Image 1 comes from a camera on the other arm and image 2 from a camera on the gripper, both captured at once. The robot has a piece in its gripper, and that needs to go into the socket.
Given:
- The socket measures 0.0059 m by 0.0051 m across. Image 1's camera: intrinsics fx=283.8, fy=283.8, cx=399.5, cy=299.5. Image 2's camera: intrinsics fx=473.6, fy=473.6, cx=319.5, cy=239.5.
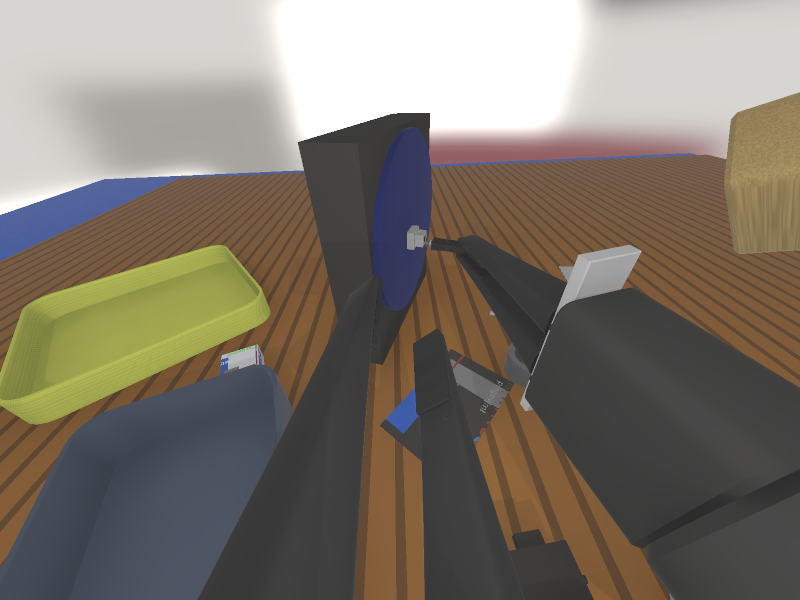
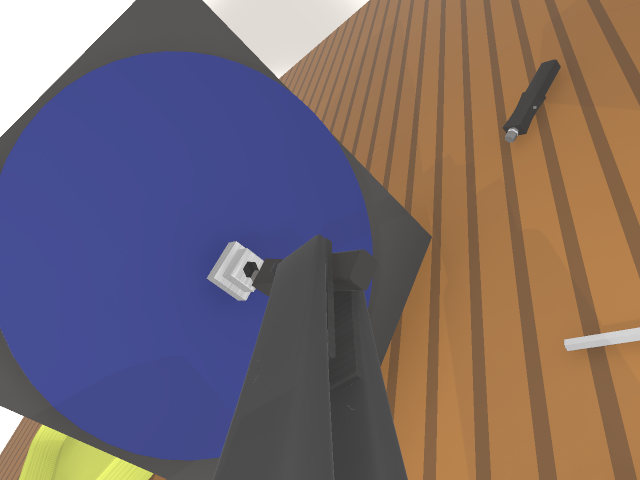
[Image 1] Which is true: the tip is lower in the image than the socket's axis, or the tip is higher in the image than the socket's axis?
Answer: Lower
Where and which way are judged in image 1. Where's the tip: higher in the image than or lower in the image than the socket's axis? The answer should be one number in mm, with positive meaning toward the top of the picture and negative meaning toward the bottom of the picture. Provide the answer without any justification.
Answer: -3
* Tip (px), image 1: [425, 242]
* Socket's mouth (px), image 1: [424, 238]
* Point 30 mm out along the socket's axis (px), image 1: [463, 243]
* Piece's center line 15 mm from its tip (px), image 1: [444, 245]
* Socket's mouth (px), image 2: [251, 269]
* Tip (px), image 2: [257, 277]
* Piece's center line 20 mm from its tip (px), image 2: [292, 275]
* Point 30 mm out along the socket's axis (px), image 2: [306, 264]
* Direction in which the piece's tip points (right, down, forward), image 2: [-0.61, 0.10, 0.79]
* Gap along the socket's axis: 1 mm
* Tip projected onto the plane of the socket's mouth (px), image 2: [255, 277]
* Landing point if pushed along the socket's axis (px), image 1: [424, 242]
